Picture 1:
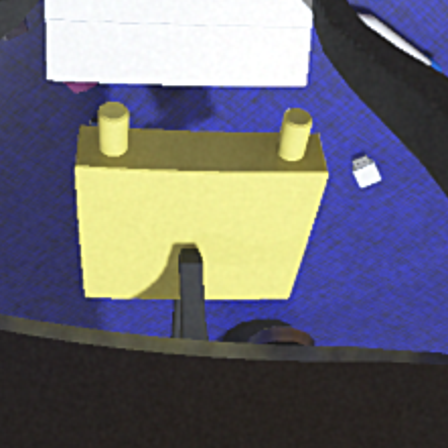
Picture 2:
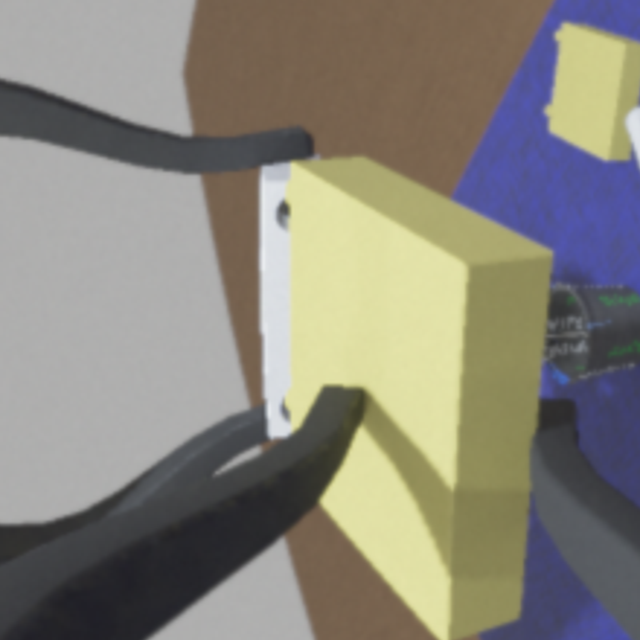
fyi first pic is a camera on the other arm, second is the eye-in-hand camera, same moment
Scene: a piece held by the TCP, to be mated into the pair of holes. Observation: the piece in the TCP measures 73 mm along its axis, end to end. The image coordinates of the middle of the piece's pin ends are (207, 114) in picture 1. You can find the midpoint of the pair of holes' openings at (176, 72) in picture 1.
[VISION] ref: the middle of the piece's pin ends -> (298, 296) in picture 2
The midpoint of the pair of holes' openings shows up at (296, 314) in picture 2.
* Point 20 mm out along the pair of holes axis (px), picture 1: (174, 150)
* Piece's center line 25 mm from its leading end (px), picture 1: (198, 182)
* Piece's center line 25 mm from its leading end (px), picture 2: (350, 341)
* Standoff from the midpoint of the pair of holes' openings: 10.4 mm
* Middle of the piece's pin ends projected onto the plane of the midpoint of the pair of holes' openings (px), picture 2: (295, 280)
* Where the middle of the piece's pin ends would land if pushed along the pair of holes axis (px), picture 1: (209, 73)

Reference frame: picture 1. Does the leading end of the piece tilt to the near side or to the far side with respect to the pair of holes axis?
Near side

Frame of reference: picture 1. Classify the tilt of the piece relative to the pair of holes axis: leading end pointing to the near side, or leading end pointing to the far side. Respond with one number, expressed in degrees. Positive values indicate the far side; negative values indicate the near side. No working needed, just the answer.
-18.5

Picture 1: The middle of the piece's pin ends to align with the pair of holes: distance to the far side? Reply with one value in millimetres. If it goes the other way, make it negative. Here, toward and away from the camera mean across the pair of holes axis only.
-0.5

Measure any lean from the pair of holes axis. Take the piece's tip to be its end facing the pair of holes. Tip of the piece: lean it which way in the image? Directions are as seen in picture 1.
Left

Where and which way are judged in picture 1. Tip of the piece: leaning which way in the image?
Right

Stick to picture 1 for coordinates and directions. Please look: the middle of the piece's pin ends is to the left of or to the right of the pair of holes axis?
Right

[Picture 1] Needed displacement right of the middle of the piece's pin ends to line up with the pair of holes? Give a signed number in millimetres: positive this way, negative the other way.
-7.3

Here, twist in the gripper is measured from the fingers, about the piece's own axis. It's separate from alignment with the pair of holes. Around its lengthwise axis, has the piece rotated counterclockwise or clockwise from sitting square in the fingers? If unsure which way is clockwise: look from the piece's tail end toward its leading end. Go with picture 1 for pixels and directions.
Clockwise
